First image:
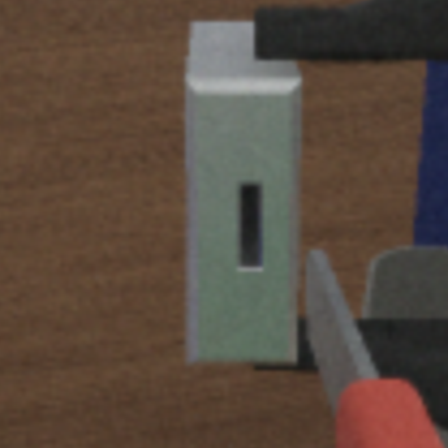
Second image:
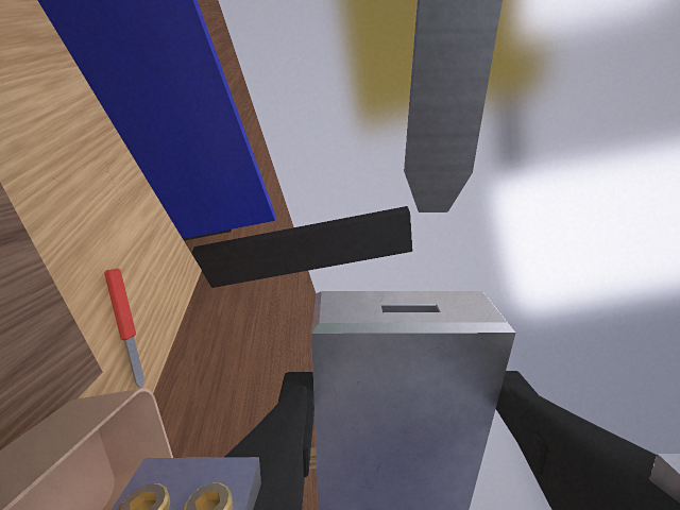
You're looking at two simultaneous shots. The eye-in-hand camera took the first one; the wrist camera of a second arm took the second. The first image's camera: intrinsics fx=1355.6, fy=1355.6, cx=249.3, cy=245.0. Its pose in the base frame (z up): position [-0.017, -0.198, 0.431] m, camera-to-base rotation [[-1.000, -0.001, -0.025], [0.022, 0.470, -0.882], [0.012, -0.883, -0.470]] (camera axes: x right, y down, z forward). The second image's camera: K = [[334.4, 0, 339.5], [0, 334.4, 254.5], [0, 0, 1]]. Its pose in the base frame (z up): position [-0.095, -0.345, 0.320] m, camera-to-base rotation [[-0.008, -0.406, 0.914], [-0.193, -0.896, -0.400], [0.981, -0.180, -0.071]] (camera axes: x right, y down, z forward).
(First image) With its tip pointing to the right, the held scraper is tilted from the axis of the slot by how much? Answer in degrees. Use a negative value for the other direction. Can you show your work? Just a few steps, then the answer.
Tip at (309,276)
50 mm back along its center line: (364,423)
If it were straight, that would be at (339,419)
The difference has a component of 23.8 px to the right
At about 9.27 px/mm, that's 23.8 / 9.27 = 2.6 mm
Its back end leans asin(2.6 / 50) = 3° that way, so its tip points to the left
=> -3
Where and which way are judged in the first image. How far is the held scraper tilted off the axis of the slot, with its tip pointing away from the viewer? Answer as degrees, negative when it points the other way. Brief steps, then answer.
If it were straight, the held scraper would be seen about 18° from end-on
It's seen about 20° from end-on
Its back end leans 20 - 18 = 2° away from the viewer, so its tip points toward the viewer
=> -2
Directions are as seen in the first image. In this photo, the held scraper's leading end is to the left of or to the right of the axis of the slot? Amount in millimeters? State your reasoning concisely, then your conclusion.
Tip at (309,276), slot at (250,226)
Gap along the axis ≈ 28.0 mm
Pushed straight in, it lands at (297,222)
Its miss has a component of 47.3 px to the right
Scale that way ≈ 6.14 px/mm
Offset = 47.3 / 6.14 = 7.7 mm
=> Right, 7.7 mm
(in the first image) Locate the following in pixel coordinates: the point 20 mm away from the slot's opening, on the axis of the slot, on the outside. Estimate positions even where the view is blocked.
(253,263)
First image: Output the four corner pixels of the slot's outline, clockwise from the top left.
(239,183), (261,183), (260,268), (239,268)
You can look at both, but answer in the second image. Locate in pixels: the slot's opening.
(409,308)
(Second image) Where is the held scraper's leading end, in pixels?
(432,211)
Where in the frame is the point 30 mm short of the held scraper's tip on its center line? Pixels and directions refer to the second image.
(454,35)
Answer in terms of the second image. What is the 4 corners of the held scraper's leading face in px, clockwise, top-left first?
(417,210), (446,210), (448,212), (418,212)
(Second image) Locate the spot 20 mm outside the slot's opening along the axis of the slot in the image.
(417,235)
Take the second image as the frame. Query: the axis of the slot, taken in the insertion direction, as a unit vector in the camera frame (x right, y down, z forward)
[0.00, 0.91, 0.41]
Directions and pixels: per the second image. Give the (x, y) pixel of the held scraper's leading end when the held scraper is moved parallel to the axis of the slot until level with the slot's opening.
(419,325)
